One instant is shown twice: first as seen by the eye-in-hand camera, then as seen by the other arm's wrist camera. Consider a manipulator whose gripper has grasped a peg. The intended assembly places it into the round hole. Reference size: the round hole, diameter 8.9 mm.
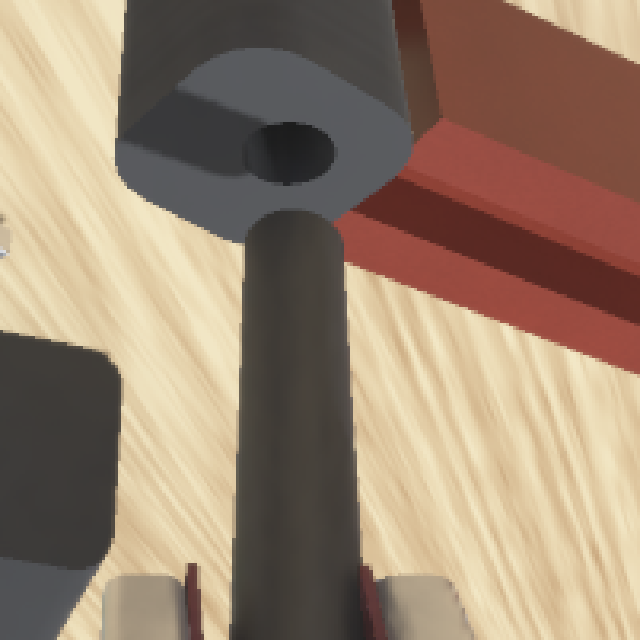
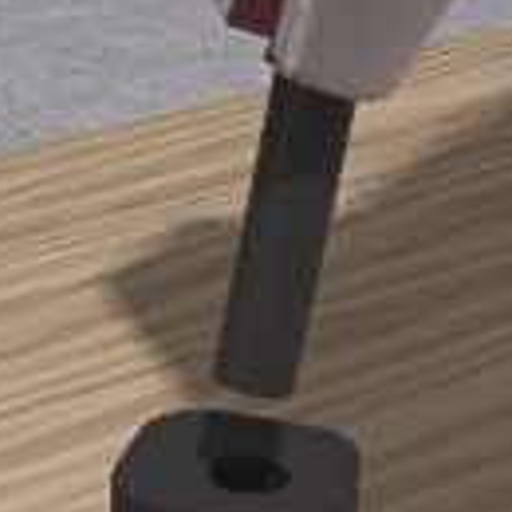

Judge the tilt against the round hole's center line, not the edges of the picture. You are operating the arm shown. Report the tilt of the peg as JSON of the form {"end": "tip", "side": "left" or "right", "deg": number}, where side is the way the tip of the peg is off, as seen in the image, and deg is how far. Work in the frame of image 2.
{"end": "tip", "side": "left", "deg": 8.7}
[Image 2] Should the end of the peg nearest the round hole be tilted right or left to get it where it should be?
right
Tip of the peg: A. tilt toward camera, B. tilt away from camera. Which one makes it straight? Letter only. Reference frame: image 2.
B
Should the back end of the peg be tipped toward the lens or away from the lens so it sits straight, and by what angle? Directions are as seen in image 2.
Toward the lens, 7.0°
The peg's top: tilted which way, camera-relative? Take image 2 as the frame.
Away from the camera.
